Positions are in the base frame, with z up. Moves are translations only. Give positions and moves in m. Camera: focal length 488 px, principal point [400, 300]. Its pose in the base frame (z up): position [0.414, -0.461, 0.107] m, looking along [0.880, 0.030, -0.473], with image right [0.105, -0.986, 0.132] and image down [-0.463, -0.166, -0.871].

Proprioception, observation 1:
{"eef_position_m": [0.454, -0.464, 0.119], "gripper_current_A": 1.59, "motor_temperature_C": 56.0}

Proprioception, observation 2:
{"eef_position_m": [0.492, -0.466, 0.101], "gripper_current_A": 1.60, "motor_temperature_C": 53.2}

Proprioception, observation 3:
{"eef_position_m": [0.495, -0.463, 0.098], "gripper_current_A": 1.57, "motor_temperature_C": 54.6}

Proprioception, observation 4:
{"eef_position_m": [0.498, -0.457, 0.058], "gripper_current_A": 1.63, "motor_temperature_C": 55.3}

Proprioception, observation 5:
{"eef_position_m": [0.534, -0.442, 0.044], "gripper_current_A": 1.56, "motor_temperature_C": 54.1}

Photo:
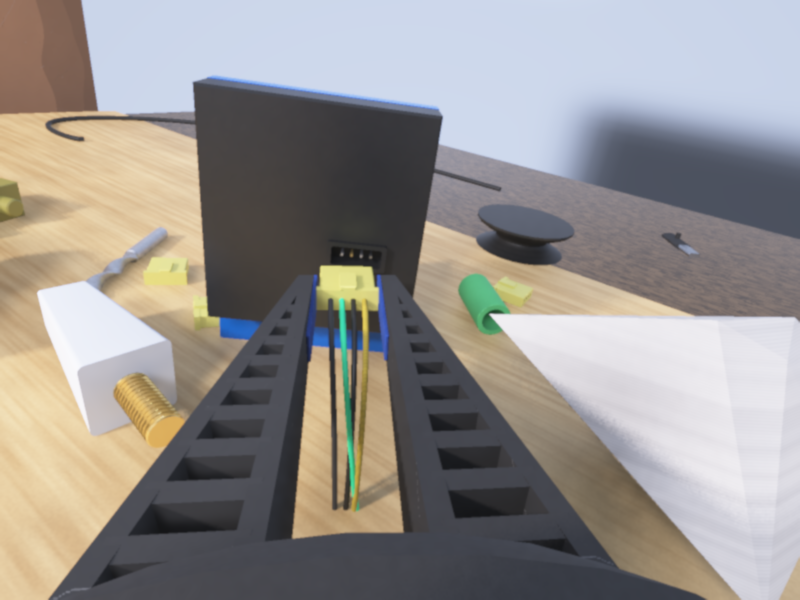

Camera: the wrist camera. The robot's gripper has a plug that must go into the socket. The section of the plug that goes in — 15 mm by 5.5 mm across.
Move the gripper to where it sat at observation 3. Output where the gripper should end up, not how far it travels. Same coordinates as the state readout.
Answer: [0.495, -0.463, 0.098]
